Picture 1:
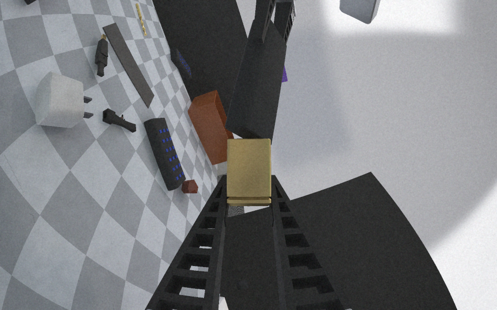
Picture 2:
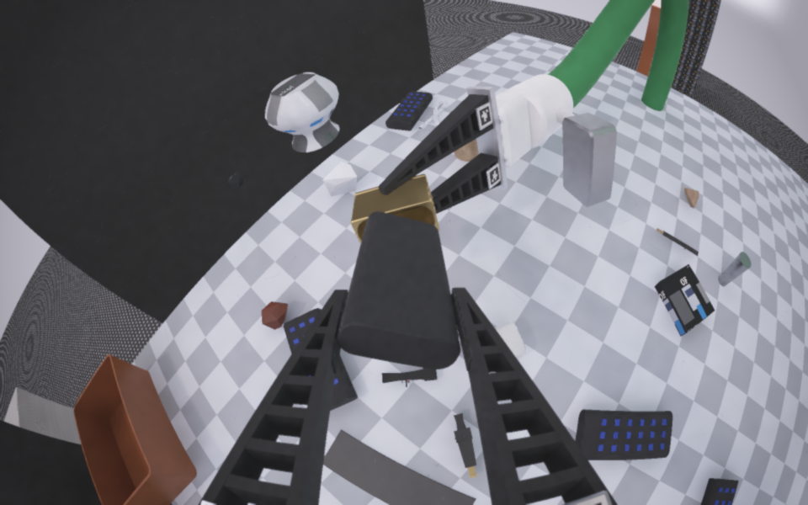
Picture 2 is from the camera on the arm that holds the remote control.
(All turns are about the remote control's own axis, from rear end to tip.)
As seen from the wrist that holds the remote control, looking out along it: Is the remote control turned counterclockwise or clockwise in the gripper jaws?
clockwise

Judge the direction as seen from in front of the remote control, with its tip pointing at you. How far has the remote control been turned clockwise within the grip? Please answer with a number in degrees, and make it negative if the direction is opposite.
-15
